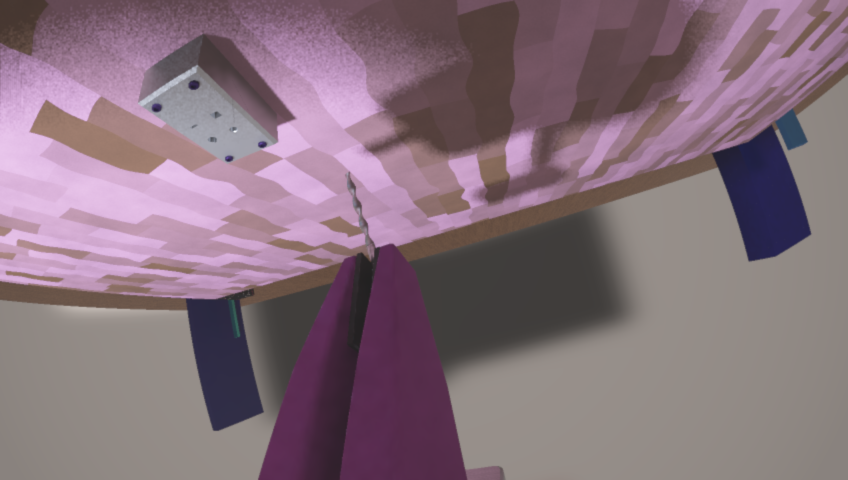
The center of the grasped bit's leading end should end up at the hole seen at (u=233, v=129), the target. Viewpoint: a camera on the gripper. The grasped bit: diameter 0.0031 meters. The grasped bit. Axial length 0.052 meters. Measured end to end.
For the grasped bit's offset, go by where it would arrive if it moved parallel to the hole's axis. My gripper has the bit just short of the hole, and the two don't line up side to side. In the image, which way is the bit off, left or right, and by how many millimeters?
Right, 42.6 mm
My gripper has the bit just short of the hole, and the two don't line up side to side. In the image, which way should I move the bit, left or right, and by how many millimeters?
Left, 42.6 mm
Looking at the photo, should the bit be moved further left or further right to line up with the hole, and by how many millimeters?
Further left, 42.6 mm
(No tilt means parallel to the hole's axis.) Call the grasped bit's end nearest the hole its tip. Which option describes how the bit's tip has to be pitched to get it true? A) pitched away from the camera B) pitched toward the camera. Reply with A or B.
B
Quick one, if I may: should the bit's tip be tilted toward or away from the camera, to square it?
Toward
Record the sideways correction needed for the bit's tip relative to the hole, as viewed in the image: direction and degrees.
Right, 5°
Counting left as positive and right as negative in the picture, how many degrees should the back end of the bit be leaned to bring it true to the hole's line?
5°
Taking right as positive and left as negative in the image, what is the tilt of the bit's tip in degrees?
-5°
